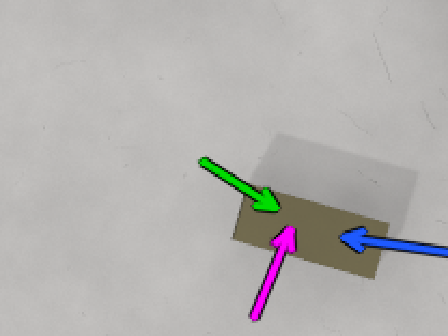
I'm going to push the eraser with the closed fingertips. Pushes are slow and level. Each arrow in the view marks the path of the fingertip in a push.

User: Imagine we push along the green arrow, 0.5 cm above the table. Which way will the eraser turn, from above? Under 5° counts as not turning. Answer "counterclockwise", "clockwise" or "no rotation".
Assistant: no rotation
